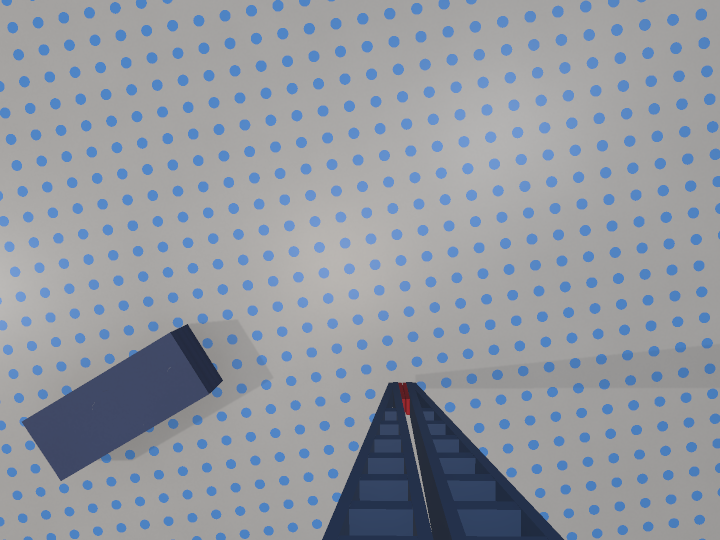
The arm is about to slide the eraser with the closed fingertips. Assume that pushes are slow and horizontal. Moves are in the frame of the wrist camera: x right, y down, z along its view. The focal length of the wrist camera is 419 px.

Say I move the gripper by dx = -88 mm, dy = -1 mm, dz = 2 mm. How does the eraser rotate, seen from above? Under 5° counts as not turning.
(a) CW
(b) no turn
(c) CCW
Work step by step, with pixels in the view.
The push goes from [402, 389] to [146, 383].
In the view, it goes mostly left.
The center of mass is at [126, 400].
The push's line passes above the center of mass.
Pushing left, above the center of mass, turns it counterclockwise.
Answer: c

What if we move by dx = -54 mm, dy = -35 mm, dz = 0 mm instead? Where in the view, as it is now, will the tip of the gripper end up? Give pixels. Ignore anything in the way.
[244, 287]
